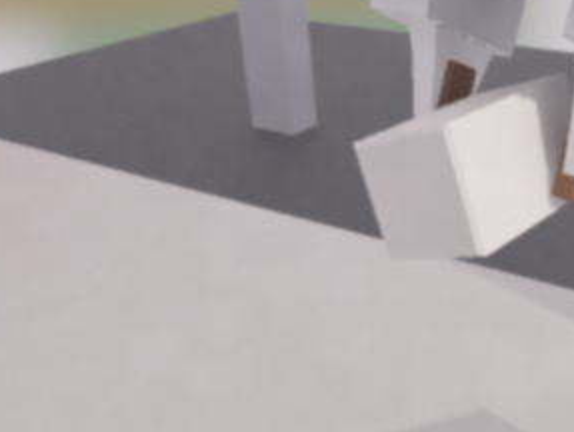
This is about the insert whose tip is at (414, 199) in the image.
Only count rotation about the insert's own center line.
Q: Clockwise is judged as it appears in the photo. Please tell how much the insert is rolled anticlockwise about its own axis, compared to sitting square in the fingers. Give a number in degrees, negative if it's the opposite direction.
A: 20

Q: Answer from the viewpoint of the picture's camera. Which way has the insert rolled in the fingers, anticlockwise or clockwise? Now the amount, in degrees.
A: 20° anticlockwise

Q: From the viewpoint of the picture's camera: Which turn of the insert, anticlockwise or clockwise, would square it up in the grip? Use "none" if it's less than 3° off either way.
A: clockwise
